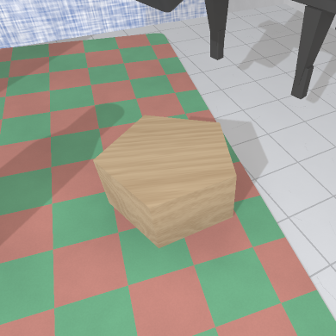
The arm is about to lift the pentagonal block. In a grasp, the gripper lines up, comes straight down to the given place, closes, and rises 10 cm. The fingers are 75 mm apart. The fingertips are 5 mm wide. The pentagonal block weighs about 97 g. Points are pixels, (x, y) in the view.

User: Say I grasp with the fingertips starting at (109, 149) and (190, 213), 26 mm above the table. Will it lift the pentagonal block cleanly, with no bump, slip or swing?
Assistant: Yes.
